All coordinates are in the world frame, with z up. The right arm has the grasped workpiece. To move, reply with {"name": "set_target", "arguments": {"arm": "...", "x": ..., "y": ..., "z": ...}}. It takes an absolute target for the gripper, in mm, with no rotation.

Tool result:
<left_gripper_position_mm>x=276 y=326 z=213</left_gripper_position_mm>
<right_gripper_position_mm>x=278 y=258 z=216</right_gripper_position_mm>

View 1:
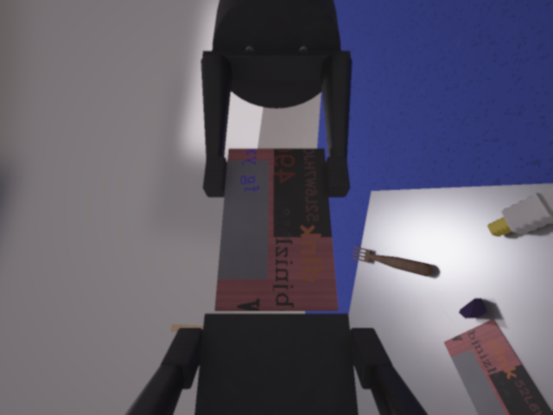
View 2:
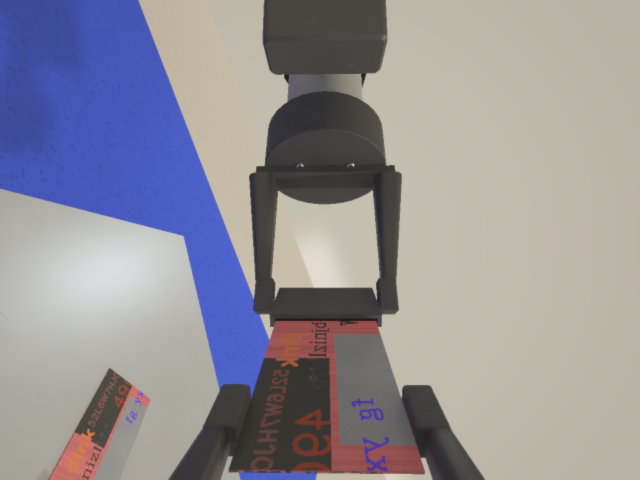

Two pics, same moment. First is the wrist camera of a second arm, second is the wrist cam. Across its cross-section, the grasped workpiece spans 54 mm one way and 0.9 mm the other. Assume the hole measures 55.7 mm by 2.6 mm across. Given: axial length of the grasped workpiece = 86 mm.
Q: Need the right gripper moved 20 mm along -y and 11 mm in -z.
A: {"name": "set_target", "arguments": {"arm": "right", "x": 278, "y": 238, "z": 205}}
